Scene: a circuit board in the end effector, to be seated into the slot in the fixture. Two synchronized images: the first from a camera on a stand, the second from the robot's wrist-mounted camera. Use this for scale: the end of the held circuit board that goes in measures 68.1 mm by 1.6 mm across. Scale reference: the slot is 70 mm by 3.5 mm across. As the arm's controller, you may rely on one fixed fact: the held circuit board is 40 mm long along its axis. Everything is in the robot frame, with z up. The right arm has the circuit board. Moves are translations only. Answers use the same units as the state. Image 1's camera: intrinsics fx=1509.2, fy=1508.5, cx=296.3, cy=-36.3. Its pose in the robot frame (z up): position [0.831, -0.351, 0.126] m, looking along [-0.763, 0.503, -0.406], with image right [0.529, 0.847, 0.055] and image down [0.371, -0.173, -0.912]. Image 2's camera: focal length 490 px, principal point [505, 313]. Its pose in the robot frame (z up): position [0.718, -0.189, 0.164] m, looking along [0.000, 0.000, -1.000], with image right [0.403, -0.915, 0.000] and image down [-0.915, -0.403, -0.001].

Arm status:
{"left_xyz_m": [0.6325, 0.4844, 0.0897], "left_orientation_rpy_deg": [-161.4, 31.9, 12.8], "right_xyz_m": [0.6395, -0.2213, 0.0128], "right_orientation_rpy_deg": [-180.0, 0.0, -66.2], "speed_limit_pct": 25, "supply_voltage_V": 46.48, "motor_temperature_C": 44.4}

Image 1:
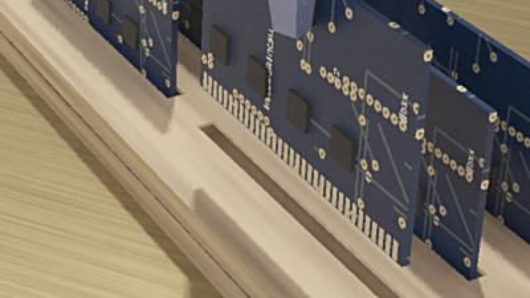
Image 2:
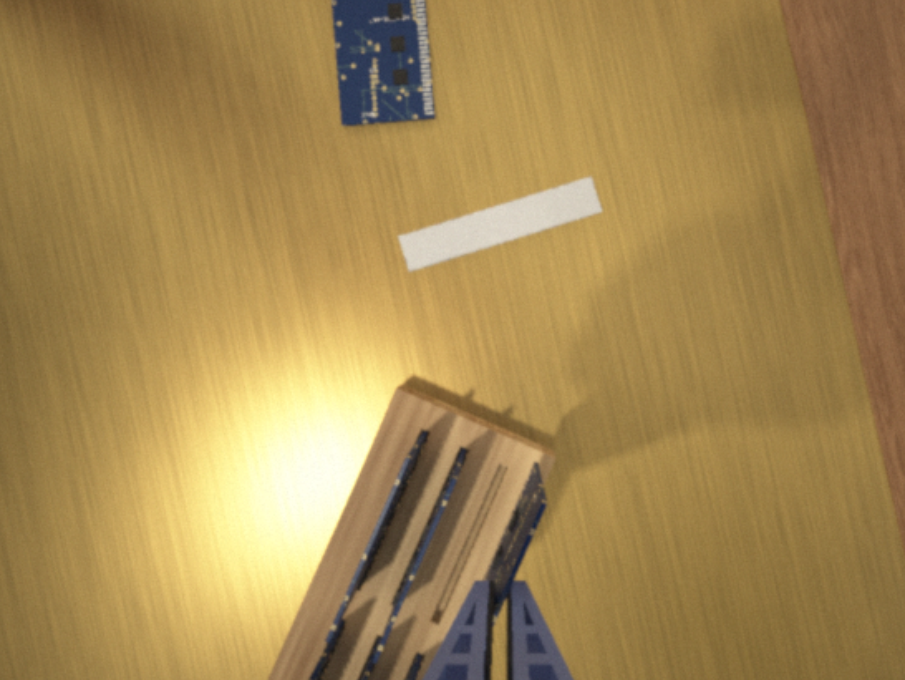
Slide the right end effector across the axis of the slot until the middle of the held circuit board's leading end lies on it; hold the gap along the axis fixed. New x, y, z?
[0.6274, -0.2129, 0.0128]
